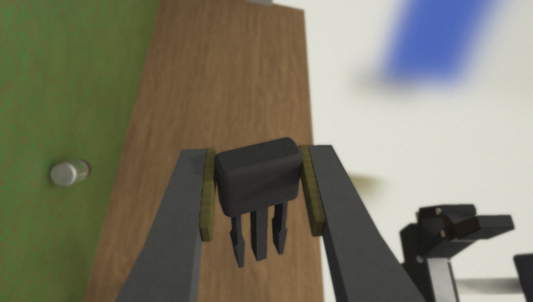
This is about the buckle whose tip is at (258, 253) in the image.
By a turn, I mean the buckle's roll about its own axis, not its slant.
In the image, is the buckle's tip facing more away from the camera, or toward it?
Away

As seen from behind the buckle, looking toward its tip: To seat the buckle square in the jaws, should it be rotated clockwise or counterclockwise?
Clockwise

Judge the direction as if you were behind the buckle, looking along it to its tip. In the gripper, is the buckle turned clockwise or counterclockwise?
Counterclockwise

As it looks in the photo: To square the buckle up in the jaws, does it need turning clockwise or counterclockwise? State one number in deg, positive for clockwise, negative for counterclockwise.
16.9

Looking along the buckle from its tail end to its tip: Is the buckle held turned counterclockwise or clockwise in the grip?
Counterclockwise
